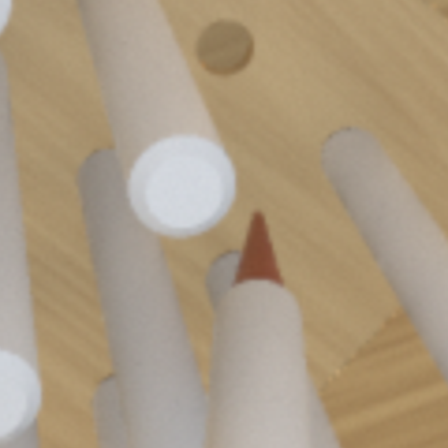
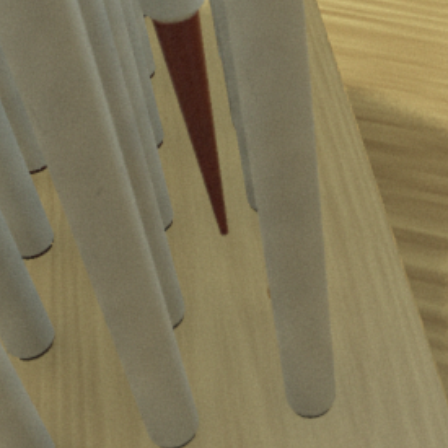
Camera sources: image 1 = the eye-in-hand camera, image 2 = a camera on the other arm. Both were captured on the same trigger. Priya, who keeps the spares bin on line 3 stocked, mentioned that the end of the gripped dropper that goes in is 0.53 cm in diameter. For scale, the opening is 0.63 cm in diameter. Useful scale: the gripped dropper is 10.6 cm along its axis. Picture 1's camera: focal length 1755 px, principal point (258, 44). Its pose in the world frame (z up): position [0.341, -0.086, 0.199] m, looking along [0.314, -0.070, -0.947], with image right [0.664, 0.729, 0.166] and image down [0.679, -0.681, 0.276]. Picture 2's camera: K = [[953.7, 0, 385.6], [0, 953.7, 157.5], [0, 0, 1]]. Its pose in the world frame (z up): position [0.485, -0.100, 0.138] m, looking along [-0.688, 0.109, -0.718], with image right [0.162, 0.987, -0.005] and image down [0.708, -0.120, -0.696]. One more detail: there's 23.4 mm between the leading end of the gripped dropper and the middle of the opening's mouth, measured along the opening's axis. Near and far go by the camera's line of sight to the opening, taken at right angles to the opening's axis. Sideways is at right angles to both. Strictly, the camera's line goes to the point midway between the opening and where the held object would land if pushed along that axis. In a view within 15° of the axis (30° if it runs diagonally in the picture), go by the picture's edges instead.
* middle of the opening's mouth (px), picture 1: (225, 48)
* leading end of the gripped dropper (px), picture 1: (258, 215)
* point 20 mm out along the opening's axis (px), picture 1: (255, 105)
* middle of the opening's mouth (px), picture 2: (288, 290)
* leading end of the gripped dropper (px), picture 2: (224, 232)
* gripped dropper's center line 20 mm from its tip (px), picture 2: (194, 99)
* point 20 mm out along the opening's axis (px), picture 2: (276, 202)
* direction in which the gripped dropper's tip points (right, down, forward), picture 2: [0.08, 0.82, 0.57]
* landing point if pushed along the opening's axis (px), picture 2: (244, 335)
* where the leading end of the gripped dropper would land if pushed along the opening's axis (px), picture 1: (222, 136)

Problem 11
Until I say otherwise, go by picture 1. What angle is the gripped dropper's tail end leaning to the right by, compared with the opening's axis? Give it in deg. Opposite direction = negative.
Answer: -6

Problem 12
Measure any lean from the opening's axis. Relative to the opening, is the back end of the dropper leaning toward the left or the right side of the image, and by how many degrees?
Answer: Toward the left side, 6 degrees

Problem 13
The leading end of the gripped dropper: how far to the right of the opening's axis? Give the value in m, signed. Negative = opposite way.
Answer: -0.004

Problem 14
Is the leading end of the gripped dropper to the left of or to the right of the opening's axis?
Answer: left

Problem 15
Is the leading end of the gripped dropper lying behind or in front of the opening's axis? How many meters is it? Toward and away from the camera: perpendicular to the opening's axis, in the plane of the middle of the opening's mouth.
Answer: 0.009 m behind

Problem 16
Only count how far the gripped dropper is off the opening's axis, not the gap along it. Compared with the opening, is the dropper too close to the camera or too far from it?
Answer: Too far

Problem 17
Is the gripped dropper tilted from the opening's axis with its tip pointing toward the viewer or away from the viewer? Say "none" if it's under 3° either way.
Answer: away

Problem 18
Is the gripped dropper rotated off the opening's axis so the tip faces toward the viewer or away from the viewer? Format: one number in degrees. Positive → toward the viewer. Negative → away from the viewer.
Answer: -10
